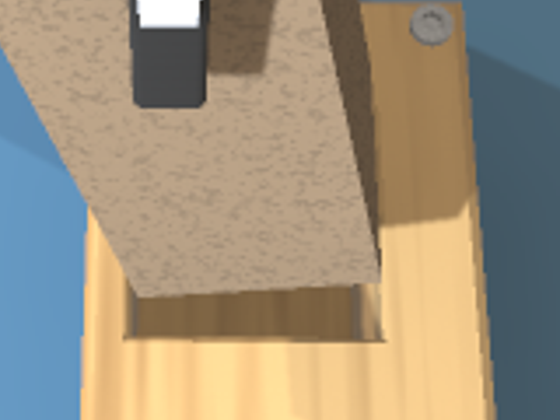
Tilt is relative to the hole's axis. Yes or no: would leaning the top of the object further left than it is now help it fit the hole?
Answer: no
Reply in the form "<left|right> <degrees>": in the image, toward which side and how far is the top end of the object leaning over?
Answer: left 11
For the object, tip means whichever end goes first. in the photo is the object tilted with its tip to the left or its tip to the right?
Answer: right
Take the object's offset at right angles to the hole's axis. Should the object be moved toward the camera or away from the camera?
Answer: away from the camera
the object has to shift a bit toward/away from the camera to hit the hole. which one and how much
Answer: away, 1.2 mm
